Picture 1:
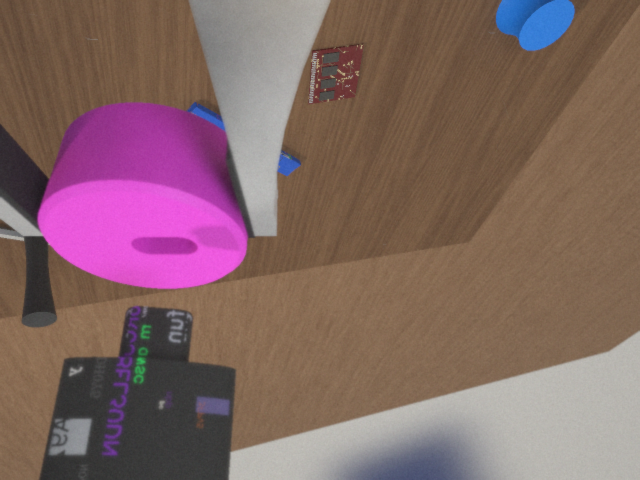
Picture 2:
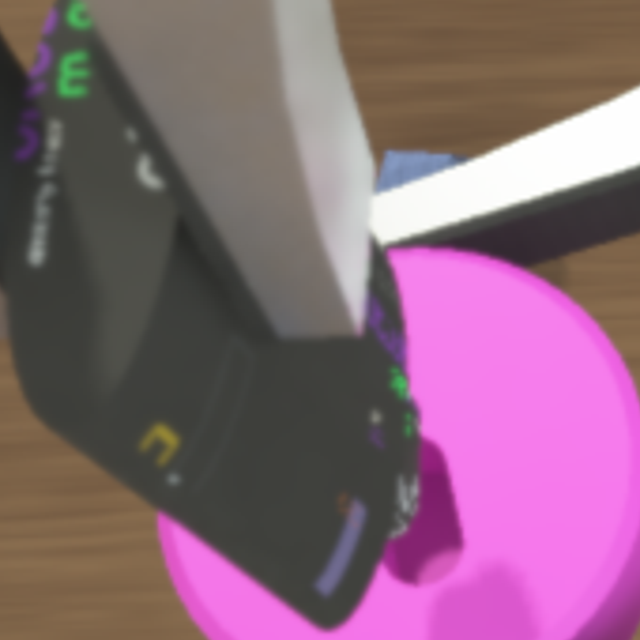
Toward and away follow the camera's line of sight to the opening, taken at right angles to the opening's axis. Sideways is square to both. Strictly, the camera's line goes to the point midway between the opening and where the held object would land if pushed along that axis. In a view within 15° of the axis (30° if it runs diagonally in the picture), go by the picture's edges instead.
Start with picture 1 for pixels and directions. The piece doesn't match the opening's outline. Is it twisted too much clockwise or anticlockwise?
clockwise
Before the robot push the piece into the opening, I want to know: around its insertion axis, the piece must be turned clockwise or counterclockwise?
Counterclockwise
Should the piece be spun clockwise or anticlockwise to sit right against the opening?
anticlockwise
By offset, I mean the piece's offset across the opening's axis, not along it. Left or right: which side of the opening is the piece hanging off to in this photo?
right
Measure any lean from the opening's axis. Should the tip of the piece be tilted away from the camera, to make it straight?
Yes
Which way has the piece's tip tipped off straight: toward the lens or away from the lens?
Toward the lens, by 5°.
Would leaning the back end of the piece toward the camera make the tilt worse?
No
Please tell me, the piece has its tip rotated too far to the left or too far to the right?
Too far to the left.
